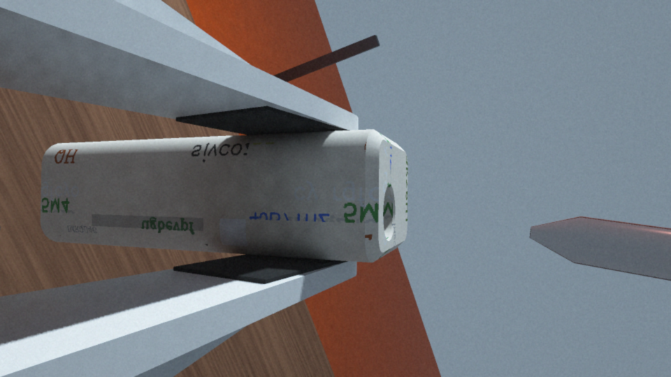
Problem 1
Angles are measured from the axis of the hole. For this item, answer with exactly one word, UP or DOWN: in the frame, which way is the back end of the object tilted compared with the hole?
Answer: DOWN

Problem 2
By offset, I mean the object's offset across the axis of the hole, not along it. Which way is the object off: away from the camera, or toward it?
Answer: away

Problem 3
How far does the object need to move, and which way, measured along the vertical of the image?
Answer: 3.3 mm toward the top

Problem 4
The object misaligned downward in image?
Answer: Yes

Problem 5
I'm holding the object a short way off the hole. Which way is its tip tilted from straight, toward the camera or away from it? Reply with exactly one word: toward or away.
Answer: away

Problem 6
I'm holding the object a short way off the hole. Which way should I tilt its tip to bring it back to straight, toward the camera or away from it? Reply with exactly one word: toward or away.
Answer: toward

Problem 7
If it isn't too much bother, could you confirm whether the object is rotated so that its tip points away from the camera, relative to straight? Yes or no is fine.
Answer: Yes
